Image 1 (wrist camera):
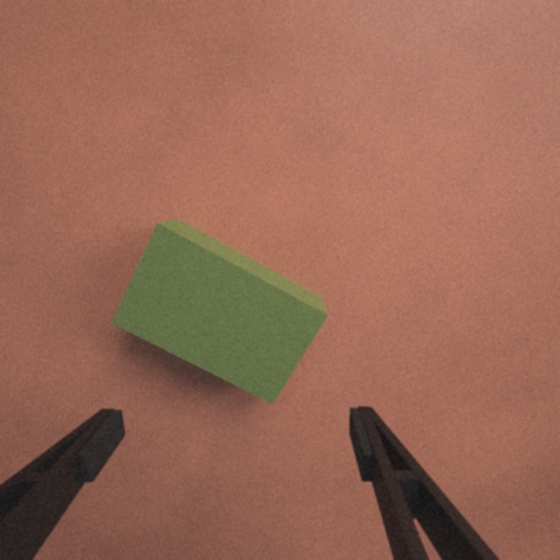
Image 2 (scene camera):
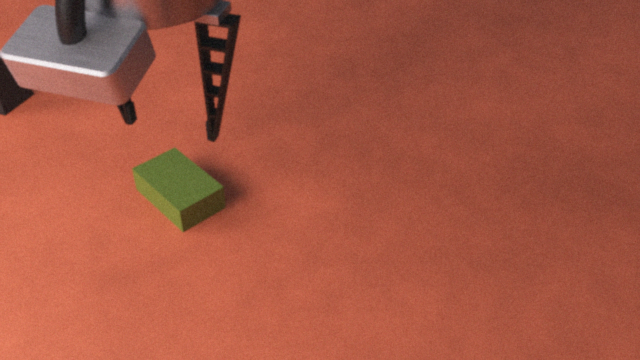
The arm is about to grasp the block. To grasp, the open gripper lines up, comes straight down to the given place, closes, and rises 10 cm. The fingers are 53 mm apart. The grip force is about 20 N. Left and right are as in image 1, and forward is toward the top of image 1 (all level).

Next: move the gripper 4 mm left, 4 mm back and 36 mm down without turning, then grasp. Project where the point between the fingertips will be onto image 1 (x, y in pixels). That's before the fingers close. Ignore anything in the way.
(241, 365)

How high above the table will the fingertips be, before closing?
9 mm

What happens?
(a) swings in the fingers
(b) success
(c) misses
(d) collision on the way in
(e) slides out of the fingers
e
